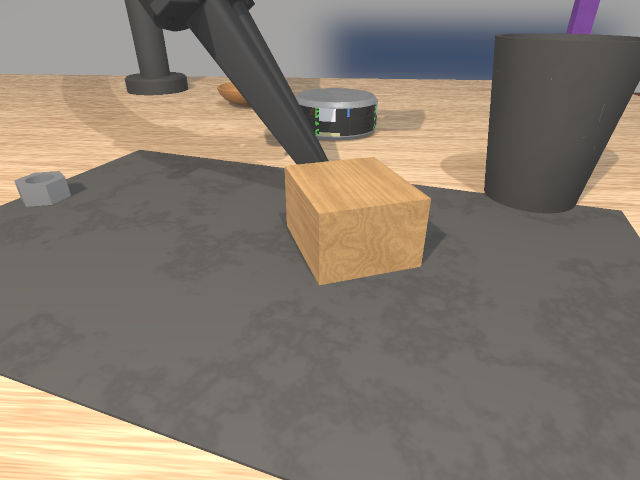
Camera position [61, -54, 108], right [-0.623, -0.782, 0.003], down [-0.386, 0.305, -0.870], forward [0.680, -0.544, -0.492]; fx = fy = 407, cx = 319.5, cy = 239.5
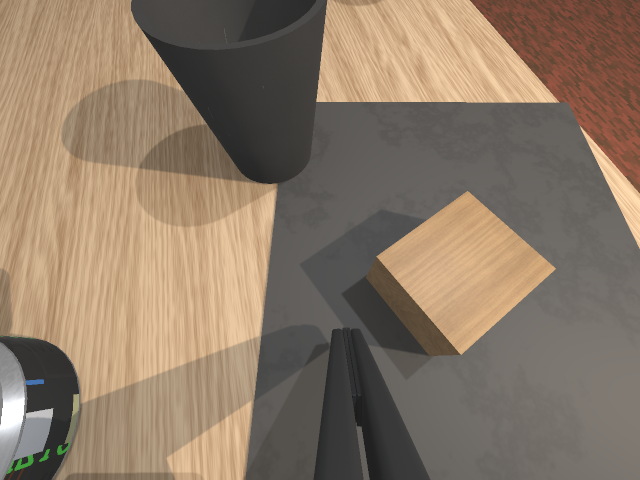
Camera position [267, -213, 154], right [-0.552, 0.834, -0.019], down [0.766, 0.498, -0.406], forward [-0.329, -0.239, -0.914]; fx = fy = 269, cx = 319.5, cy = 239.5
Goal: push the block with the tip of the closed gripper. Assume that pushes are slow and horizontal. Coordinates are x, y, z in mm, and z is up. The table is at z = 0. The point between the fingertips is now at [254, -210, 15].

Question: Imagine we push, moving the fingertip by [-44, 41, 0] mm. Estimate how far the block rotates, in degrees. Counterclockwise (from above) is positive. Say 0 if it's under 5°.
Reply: 31

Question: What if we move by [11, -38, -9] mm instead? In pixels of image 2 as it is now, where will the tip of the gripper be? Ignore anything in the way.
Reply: [273, 316]
